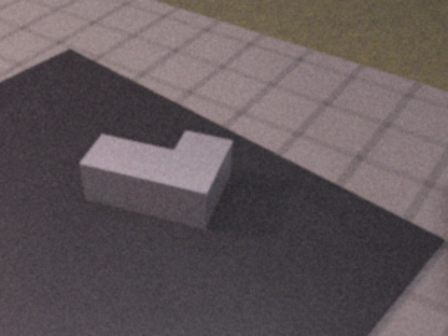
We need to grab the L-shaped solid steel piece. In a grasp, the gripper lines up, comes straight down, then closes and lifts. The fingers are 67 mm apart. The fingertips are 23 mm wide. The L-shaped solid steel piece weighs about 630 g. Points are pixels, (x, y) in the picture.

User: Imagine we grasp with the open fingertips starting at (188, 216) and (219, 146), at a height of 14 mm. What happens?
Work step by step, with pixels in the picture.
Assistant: Way in: clear.
The fingers overlap it by 14 mm from their tips.
Width at the pads: 50 mm
Once gripped, the pads press on it head-on.
Weight: about 630 g
Center of mass: (163, 176), 26 mm horizontally from the middle of where it's gripped
The pads can hold that.
Answer: It's held firmly, and lifts cleanly.
